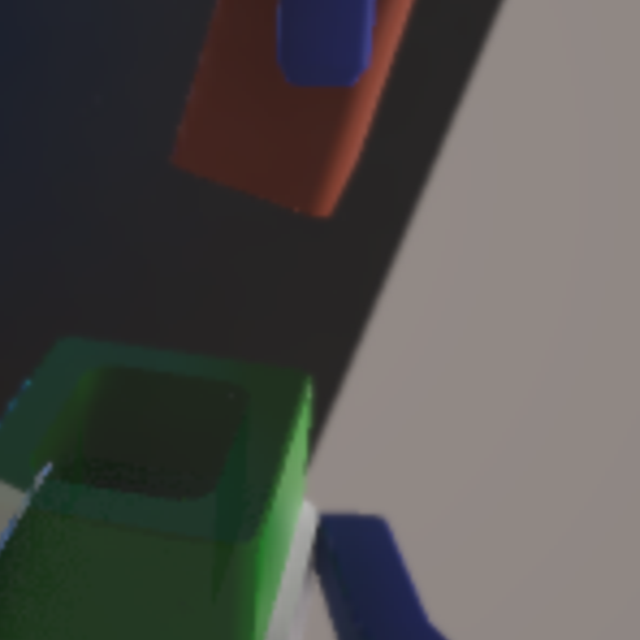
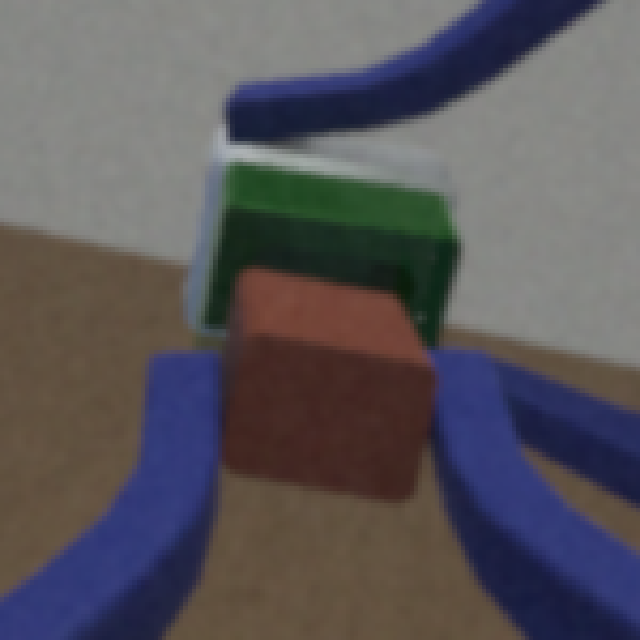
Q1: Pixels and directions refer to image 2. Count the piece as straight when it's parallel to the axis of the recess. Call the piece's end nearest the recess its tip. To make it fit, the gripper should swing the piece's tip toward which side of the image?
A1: Right

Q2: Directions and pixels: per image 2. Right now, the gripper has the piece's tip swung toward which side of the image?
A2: Left

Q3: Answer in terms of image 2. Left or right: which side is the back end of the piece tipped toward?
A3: Right

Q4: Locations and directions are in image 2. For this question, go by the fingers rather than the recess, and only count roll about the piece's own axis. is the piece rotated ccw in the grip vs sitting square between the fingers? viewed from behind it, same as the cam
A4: no

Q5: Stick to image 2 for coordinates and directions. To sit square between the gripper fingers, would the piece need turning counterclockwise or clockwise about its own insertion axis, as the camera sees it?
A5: Counterclockwise

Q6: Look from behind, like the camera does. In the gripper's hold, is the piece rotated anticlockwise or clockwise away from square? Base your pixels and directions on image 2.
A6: It's rotated clockwise by 12 degrees.

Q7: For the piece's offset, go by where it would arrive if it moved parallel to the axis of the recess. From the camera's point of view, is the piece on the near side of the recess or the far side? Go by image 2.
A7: The near side.

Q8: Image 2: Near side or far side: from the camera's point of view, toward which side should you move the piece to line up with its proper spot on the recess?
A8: Far side

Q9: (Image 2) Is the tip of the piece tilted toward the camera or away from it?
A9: away

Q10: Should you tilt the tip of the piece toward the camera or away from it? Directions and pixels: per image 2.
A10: toward

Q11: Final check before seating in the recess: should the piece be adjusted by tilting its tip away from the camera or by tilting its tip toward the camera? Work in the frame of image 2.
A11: It should be adjusted by tilting its tip 14° toward the camera.

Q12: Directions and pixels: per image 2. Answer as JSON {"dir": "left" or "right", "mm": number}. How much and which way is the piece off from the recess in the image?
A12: {"dir": "left", "mm": 2}

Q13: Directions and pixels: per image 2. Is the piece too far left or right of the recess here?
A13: left

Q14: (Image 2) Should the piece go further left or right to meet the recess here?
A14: right
